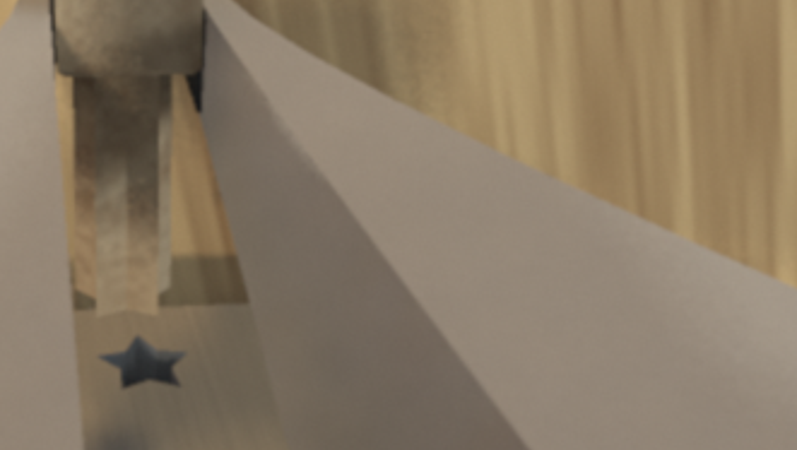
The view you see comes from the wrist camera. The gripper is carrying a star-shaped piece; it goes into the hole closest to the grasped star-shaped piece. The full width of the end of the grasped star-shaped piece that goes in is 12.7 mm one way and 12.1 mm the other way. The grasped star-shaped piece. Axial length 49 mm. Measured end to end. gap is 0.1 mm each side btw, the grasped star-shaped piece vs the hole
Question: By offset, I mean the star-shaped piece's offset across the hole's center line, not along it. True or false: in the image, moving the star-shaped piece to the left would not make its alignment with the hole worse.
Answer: False
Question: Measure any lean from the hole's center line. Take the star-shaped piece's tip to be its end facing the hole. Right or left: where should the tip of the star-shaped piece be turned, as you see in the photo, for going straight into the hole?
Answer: left
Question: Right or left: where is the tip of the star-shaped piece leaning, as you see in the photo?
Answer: right
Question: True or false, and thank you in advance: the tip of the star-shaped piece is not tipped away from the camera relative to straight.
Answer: True
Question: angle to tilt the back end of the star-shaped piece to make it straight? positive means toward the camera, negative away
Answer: +3°
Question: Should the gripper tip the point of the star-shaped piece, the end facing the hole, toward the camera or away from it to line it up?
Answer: Away from it
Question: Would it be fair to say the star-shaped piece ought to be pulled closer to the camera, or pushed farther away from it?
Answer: pushed
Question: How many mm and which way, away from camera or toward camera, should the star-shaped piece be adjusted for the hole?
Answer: 2.9 mm away from the camera.
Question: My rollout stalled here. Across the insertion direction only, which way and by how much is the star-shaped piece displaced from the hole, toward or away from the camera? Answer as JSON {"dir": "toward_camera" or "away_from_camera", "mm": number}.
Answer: {"dir": "toward_camera", "mm": 2.9}
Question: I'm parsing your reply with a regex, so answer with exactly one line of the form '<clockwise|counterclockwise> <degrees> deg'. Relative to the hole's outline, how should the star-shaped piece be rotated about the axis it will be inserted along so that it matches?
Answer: counterclockwise 4 deg
